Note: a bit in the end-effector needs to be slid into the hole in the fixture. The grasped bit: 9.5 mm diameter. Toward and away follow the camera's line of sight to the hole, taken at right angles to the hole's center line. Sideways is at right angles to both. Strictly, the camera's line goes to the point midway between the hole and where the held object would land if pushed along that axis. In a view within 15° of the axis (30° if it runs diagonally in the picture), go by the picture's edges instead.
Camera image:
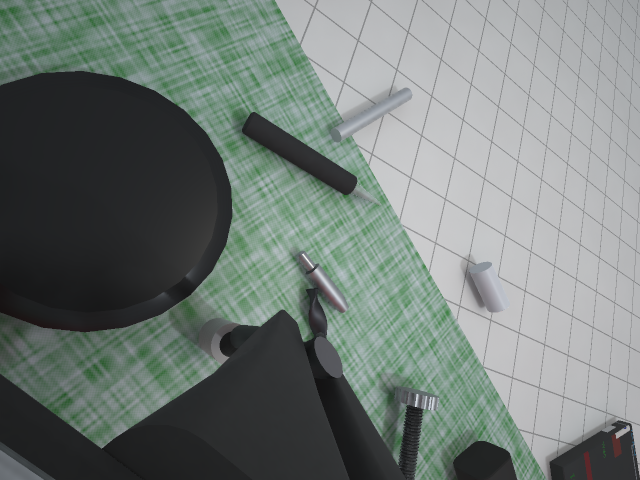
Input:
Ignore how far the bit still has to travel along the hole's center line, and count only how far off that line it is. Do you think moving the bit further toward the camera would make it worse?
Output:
No

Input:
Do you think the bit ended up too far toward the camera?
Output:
No

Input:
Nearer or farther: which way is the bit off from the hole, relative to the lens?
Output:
Farther

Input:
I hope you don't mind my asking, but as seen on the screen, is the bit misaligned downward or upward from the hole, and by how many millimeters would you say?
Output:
Upward, 4.1 mm

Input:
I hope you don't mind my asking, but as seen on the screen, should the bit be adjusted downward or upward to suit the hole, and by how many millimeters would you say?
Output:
Downward, 4.1 mm

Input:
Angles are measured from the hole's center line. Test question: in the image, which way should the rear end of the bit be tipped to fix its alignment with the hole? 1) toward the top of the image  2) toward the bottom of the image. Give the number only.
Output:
2

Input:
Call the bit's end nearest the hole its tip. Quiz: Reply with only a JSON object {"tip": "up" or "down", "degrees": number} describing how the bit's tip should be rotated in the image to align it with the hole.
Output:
{"tip": "up", "degrees": 2}

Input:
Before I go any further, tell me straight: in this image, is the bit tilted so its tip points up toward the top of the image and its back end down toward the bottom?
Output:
No

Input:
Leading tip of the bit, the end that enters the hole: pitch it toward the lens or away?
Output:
Toward the lens
